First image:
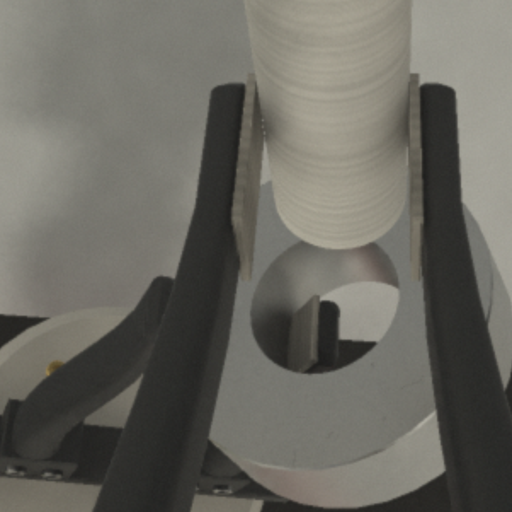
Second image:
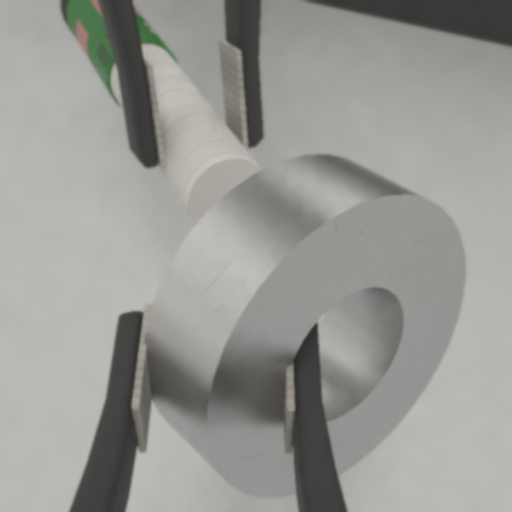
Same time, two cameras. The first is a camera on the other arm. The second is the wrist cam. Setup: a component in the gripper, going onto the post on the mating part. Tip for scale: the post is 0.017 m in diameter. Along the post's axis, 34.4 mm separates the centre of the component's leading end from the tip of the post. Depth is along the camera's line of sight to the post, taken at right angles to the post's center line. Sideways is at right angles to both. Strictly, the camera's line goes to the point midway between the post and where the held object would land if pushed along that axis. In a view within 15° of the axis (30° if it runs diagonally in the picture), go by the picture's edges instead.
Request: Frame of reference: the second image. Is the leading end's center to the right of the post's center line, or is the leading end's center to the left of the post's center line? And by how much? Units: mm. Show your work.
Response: Leading end at [278, 308], post at [229, 198]
Gap along the axis ≈ 34.4 mm
Pushed straight on, it lands at [211, 207]
Its miss has a component of 19.5 px left
Scale that way ≈ 5.11 px/mm
Offset = 19.5 / 5.11 = 3.8 mm
Answer: 3.8 mm left
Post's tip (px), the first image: [340, 190]
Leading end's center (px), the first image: [323, 300]
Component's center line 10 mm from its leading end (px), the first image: [343, 328]
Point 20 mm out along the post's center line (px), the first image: [344, 263]
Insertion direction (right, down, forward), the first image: [0.00, -0.56, -0.83]
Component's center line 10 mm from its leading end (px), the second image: [318, 336]
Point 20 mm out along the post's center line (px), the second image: [267, 252]
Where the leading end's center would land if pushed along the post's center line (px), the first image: [312, 182]
